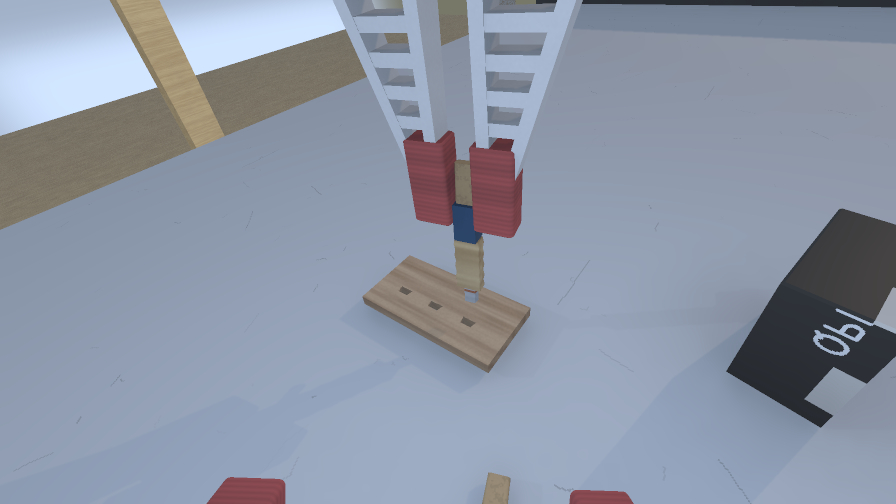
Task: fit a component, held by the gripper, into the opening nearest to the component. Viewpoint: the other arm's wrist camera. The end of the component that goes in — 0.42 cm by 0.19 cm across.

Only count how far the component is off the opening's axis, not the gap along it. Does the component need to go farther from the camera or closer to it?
Closer to the camera, by 2 mm.
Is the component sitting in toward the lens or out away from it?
out
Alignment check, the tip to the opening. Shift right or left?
Left
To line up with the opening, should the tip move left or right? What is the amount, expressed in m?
0.002 m left
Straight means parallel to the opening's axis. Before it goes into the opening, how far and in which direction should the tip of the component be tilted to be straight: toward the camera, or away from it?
5° away from the camera
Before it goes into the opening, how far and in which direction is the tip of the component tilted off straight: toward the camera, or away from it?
5° toward the camera
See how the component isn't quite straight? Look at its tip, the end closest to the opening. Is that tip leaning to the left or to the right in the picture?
Left
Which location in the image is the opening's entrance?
(467, 321)
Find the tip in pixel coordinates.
(471, 300)
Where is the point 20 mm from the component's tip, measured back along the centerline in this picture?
(468, 246)
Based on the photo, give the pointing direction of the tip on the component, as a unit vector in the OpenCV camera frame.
[0.07, 0.82, 0.56]
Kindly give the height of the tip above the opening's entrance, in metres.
0.007
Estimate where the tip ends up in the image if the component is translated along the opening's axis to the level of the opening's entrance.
(472, 316)
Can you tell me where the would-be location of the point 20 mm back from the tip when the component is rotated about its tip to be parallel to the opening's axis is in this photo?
(467, 250)
